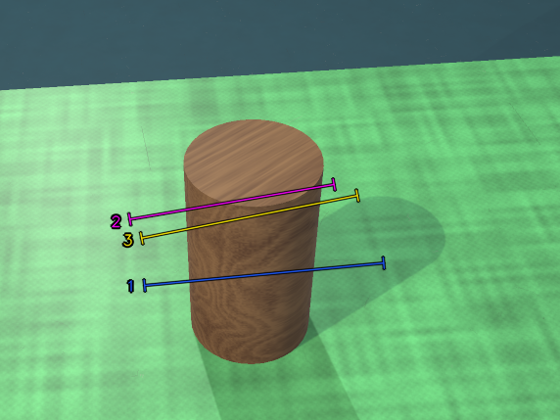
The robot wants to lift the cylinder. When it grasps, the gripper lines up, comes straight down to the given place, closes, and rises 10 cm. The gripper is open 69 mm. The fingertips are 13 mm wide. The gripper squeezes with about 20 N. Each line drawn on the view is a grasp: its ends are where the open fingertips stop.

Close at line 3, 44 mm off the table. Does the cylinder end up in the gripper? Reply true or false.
true
